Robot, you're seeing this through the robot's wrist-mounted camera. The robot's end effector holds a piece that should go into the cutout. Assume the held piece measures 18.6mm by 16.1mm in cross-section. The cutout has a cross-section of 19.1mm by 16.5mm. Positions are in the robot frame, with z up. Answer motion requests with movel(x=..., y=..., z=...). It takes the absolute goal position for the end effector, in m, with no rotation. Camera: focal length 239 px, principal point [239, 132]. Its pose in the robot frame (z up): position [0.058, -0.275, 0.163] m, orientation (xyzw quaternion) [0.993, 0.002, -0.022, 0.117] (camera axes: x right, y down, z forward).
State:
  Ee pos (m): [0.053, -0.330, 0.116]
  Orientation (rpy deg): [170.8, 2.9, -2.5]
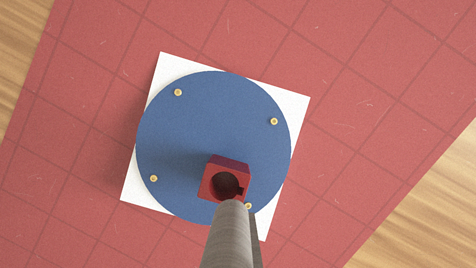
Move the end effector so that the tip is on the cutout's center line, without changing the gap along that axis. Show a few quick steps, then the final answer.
Now at [0.053, -0.330, 0.116]
Move by [-0.005, 0.008, -0.001]
x: 0.053 - 0.005 = 0.048
y: -0.330 + 0.008 = -0.322
z: 0.116 - 0.001 = 0.115
=> movel(x=0.048, y=-0.322, z=0.115)
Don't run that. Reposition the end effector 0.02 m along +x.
movel(x=0.073, y=-0.330, z=0.116)
